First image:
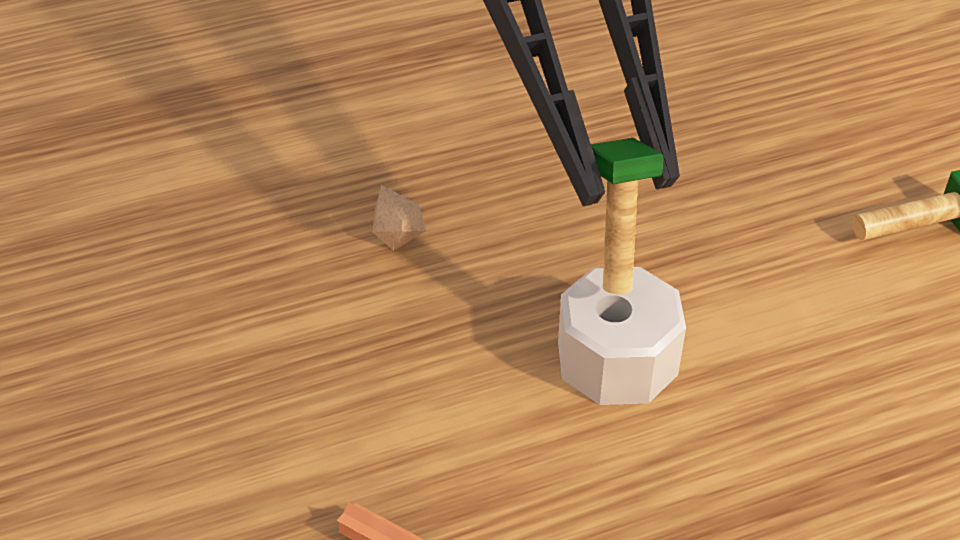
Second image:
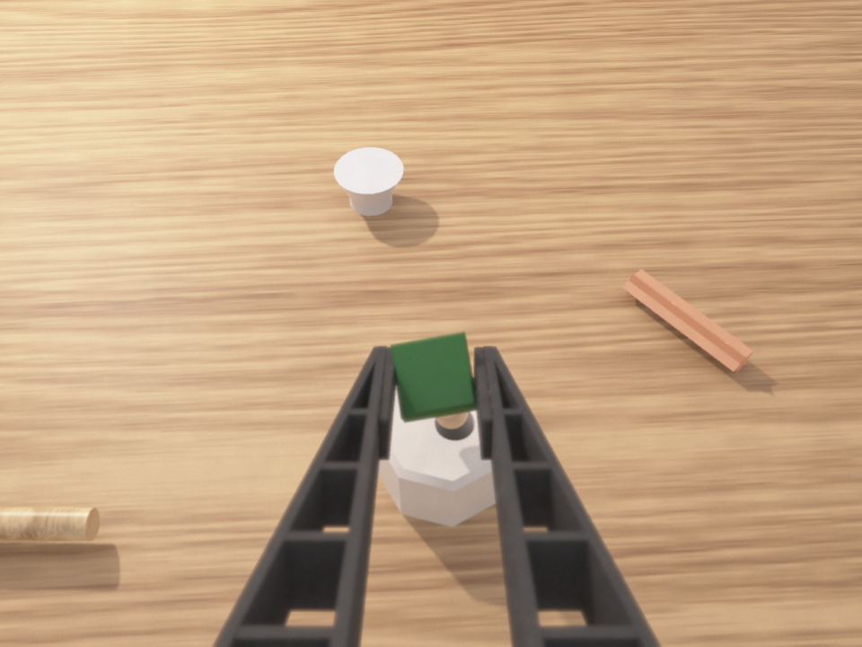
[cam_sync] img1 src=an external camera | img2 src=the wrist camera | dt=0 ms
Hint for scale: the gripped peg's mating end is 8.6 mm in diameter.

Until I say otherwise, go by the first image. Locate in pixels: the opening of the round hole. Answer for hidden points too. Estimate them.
(614, 308)
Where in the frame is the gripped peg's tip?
(617, 287)
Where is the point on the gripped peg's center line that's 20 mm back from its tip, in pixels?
(620, 224)
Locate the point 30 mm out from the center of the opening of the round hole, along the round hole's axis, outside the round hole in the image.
(621, 237)
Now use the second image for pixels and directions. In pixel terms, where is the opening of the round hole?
(454, 423)
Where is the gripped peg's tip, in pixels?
(451, 412)
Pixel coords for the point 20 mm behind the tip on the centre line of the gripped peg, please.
(443, 396)
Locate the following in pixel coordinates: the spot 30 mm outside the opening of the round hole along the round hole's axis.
(457, 357)
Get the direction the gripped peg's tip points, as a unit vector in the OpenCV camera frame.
[0.11, 0.29, 0.95]
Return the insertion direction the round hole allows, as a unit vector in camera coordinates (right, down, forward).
[0.00, 0.61, 0.79]
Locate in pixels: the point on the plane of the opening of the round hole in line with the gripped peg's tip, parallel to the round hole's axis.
(451, 427)
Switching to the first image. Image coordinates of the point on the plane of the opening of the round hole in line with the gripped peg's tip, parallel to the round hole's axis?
(615, 305)
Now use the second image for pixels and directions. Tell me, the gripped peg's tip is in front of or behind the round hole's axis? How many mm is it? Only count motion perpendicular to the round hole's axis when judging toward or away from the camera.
1.3 mm in front
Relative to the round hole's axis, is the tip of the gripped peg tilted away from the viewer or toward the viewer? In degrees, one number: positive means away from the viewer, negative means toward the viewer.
+21.1
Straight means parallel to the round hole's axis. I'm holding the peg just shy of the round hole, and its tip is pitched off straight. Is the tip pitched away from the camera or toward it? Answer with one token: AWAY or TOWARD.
AWAY
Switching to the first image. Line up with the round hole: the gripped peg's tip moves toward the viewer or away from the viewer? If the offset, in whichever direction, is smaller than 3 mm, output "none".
none
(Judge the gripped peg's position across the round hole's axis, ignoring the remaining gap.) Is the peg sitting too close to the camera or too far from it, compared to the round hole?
Too far
